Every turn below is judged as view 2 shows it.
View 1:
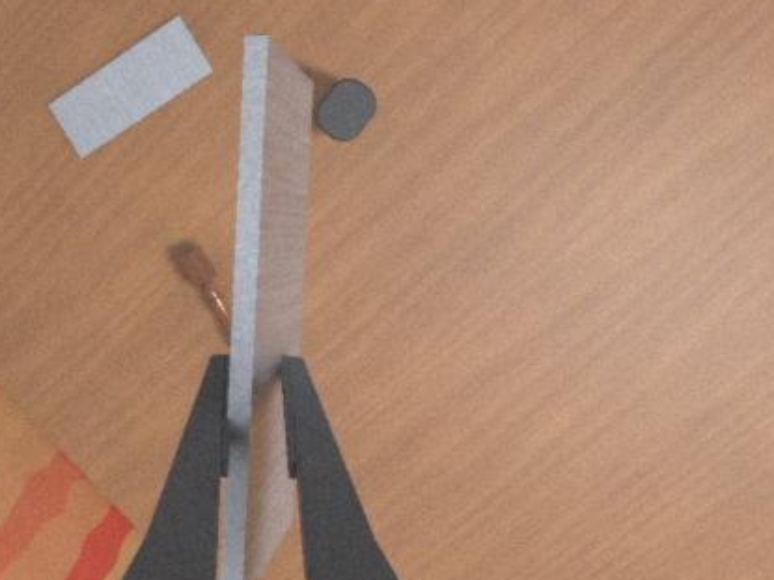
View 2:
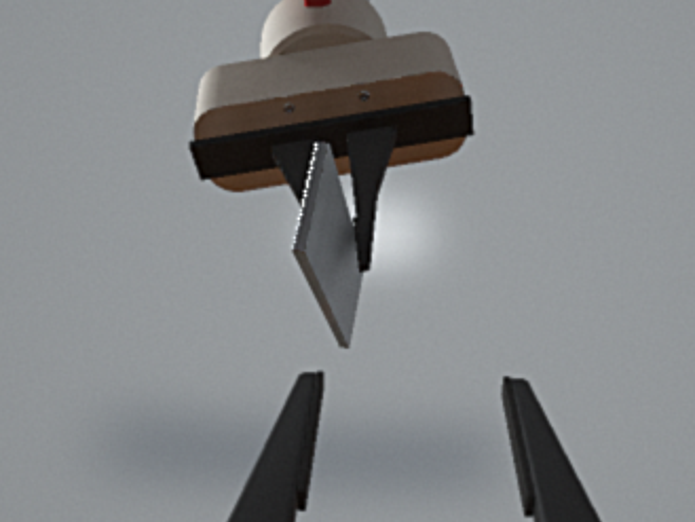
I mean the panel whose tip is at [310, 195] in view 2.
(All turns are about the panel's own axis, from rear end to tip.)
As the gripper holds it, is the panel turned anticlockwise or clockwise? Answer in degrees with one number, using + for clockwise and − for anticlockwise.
18
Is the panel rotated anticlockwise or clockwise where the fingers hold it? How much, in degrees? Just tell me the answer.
18 degrees clockwise
